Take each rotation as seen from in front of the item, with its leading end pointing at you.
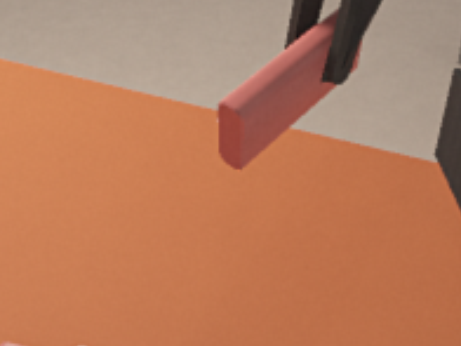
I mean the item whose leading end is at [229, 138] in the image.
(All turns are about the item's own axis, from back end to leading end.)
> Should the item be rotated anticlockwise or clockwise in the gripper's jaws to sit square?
Anticlockwise
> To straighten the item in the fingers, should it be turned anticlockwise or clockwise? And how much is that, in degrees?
Anticlockwise, 11 degrees
